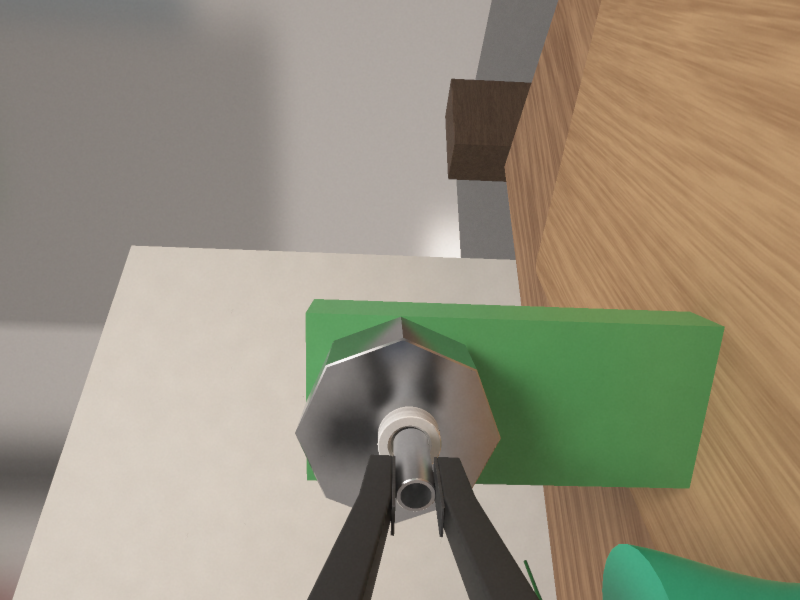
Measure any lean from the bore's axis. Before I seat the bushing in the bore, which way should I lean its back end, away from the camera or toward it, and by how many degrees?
Toward the camera, by 5 degrees.
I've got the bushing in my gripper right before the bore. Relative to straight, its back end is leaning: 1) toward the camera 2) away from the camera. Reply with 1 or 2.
2
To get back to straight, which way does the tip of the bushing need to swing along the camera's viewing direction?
Away from the camera
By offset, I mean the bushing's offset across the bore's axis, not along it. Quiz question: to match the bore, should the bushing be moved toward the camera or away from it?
Away from it
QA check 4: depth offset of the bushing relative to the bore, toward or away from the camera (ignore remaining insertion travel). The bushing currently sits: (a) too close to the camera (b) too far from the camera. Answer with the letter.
a
